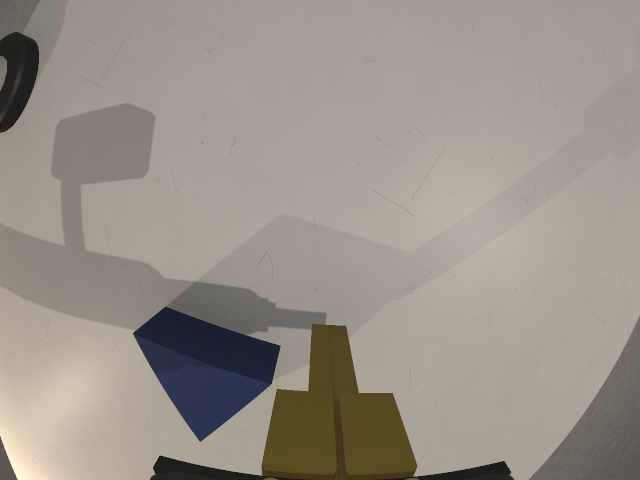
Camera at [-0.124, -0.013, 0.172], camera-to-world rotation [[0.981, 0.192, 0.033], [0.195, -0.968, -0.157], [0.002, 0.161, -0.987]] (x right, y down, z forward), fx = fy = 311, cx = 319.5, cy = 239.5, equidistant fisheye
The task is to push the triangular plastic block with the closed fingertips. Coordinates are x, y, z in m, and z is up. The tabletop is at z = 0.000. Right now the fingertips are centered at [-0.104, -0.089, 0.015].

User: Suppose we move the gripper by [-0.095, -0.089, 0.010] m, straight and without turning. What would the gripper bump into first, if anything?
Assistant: The triangular plastic block
